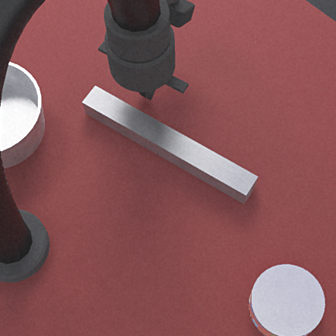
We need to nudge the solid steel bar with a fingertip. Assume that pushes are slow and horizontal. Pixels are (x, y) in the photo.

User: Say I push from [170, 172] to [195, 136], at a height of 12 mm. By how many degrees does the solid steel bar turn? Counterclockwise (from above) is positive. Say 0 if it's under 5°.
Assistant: 22

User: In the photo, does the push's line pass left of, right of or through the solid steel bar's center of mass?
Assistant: Right of it

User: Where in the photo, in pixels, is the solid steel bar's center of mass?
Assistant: [168, 143]

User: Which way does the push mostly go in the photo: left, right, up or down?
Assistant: up
